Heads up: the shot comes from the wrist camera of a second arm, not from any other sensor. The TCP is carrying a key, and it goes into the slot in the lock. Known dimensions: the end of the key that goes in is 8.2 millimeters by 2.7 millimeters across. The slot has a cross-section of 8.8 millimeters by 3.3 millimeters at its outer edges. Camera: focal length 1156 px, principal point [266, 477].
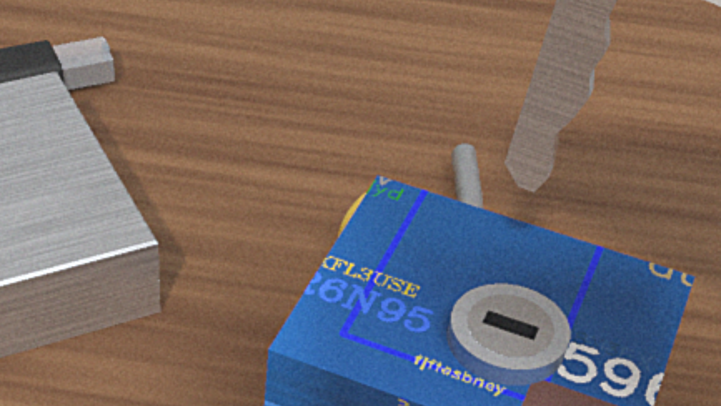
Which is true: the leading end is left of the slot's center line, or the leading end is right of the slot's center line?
left
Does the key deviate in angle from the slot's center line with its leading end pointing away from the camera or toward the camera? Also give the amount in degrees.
0 degrees
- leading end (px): [528, 184]
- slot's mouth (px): [510, 325]
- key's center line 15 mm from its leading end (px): [559, 95]
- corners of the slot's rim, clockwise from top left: [487, 310], [539, 327], [534, 340], [481, 323]
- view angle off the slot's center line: 47 degrees
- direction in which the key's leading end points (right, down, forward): [-0.09, 0.59, 0.80]
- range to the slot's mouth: 19.3 cm
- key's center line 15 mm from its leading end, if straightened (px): [554, 93]
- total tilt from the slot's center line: 3 degrees
